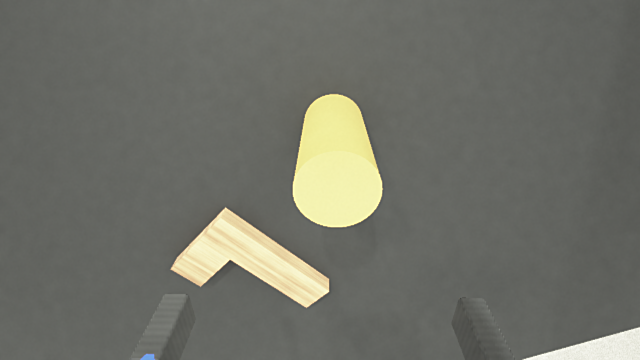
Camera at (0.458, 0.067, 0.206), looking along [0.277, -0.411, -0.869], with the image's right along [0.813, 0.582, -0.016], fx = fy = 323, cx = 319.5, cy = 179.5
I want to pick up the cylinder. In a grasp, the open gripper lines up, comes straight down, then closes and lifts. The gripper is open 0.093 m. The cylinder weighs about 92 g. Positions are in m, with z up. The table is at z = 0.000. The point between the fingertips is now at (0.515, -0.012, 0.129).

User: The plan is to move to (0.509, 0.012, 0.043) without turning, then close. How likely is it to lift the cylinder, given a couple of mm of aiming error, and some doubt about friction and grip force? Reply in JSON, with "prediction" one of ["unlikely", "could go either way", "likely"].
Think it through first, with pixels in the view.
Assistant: Open fingertips: (256, 150) and (425, 151)
Their height above the table: 0.043 m
Way in: clear.
The fingers overlap it by 0.044 m from their tips.
Width at the pads: 0.038 m
Once gripped, the pads press on it head-on.
Weight: about 92 g
Center of mass: (334, 150), 0.001 m horizontally from the middle of where it's gripped
The pads can hold that.
Answer: {"prediction": "likely"}

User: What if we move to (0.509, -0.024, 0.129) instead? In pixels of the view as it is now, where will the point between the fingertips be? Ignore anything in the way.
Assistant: (290, 320)
